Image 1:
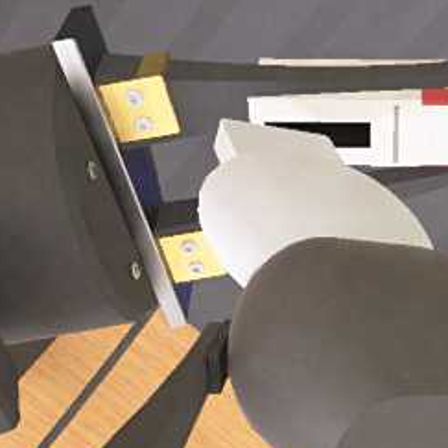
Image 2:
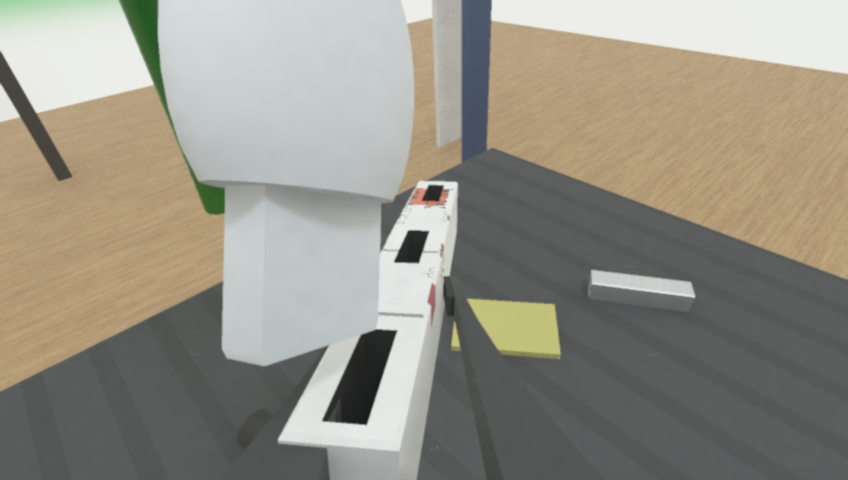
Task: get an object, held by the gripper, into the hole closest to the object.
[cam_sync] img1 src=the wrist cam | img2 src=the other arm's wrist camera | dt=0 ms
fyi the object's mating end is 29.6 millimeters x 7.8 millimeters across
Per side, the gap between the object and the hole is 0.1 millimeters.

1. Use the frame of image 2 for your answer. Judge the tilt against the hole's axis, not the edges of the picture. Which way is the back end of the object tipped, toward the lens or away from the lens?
Away from the lens

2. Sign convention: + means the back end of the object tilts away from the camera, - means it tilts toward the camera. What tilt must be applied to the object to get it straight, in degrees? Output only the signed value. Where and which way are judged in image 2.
-19

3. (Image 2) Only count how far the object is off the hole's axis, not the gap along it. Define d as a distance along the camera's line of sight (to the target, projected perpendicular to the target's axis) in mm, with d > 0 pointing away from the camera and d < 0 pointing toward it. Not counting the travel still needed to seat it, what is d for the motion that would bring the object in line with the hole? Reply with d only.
8.6

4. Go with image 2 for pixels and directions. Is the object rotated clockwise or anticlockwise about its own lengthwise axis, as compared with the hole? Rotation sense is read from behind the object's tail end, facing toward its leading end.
clockwise

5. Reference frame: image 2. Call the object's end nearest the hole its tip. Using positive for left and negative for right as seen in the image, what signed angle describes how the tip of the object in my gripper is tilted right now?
6°

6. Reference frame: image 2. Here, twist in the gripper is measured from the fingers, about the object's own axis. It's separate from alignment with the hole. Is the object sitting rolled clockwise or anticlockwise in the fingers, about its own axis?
clockwise

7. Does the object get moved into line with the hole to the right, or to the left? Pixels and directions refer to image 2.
right

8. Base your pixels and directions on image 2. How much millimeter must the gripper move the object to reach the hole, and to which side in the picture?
9.2 mm to the right
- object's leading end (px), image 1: (271, 139)
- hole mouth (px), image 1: (318, 134)
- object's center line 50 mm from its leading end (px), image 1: (326, 244)
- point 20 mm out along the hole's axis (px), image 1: (313, 171)
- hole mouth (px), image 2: (365, 369)
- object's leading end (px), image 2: (311, 341)
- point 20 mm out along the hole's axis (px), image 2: (359, 280)
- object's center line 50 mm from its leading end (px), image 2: (318, 45)
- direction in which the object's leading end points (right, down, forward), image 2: [-0.03, 1.00, 0.02]
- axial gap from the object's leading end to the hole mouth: 13.5 mm
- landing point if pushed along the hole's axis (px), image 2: (318, 405)
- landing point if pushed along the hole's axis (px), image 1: (276, 115)
